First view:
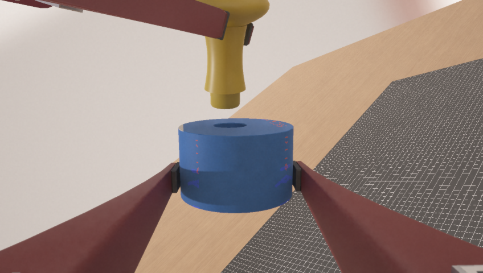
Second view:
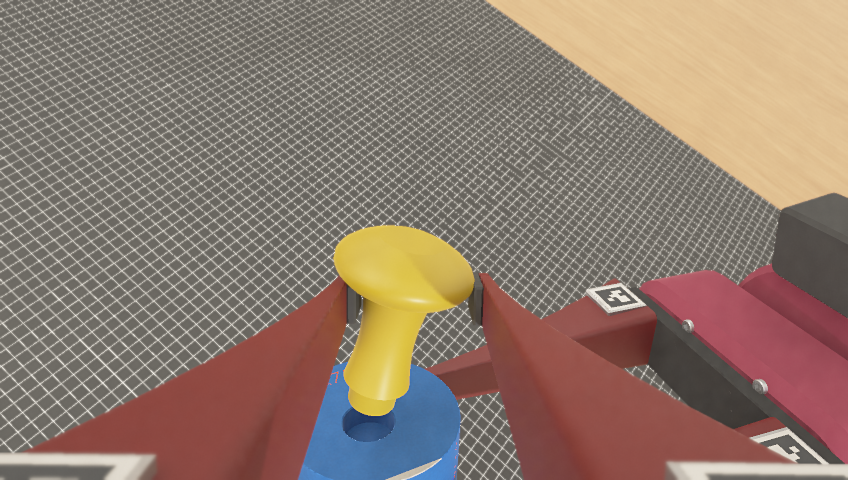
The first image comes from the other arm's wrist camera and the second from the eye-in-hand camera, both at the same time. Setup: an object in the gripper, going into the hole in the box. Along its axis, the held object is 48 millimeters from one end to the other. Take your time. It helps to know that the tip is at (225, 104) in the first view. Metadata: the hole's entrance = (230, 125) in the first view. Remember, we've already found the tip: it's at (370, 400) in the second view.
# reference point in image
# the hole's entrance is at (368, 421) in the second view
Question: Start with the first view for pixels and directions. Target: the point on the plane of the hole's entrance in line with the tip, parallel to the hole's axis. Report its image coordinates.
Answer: (225, 125)
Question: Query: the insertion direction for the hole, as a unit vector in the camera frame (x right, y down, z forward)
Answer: [0.01, 0.99, 0.17]
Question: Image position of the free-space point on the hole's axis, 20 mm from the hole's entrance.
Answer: (229, 78)
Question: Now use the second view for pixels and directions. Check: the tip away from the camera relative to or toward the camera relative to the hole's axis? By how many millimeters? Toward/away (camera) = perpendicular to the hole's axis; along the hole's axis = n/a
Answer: 1.9 mm toward
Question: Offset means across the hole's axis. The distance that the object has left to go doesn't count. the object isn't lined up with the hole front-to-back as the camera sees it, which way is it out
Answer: forward, toward the camera
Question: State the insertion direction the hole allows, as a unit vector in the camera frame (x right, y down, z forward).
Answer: [-0.02, 0.89, 0.45]
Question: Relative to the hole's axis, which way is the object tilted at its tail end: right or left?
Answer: Right
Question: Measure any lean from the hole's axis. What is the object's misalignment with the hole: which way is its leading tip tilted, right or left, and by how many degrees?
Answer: Left, 12.8 degrees
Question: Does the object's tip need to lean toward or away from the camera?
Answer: It needs to lean away from the camera.
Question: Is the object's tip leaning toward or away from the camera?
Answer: It's leaning toward the camera.
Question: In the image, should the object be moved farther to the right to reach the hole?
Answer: No
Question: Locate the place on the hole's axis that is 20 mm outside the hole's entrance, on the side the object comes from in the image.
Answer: (367, 363)
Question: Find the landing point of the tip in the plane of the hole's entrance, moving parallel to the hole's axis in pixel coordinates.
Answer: (371, 426)
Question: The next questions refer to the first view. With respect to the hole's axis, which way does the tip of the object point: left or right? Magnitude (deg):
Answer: 0.6 degrees left
